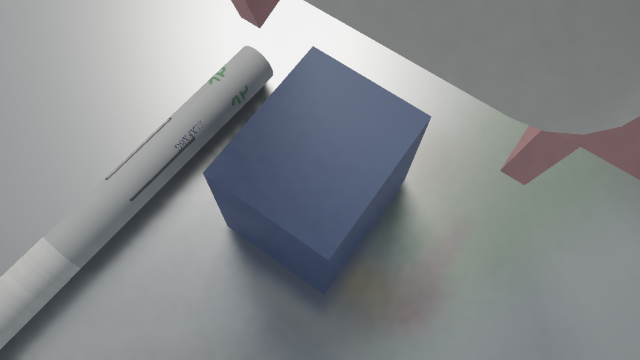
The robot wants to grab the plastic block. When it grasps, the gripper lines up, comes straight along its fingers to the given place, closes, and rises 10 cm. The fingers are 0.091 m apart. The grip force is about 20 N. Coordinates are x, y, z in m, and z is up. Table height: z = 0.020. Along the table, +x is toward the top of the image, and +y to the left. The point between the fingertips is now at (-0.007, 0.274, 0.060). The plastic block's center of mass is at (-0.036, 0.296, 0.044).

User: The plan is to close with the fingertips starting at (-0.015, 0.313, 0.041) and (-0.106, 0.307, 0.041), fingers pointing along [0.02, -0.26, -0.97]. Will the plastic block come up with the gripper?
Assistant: No
